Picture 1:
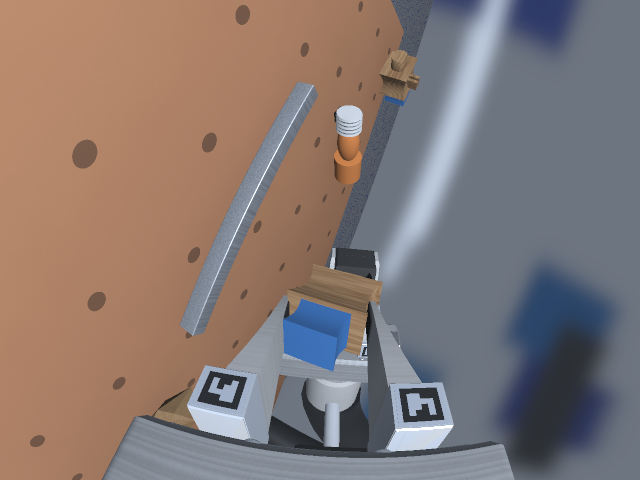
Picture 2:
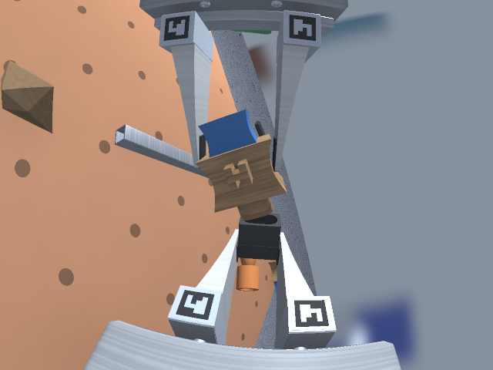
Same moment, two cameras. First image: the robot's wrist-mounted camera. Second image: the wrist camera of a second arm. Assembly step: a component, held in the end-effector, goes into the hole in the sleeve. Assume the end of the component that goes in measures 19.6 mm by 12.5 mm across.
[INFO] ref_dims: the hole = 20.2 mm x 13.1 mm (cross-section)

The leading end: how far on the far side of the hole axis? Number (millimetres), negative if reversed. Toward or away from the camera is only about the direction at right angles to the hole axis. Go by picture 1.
-0.4

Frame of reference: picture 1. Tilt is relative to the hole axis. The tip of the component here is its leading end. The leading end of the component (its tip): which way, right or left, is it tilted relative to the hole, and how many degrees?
Right, 20.0°

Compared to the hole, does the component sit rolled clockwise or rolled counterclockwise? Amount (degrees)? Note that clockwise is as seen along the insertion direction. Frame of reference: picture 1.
counterclockwise, 1.2°

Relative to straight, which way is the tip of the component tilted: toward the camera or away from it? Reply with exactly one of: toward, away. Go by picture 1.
away

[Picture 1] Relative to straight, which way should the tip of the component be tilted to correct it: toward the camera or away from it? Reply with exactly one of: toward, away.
toward

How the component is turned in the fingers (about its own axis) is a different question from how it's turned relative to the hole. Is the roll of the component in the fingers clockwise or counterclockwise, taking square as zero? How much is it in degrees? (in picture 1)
clockwise, 0.6°

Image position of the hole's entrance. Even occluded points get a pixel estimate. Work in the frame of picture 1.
(354, 279)

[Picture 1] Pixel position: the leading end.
(352, 282)

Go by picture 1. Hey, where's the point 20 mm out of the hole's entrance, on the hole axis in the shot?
(356, 299)

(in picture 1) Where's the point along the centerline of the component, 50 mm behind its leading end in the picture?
(316, 335)

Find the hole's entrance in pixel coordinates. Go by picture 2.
(260, 218)

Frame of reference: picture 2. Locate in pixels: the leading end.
(257, 213)

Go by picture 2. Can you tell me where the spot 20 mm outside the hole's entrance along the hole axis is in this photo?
(262, 187)

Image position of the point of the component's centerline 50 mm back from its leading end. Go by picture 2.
(229, 131)

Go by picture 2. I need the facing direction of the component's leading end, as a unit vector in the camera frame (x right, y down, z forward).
[0.31, 0.91, 0.27]

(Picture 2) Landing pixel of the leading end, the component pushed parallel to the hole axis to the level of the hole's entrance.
(257, 218)

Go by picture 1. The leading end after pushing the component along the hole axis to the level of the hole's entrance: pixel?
(351, 279)
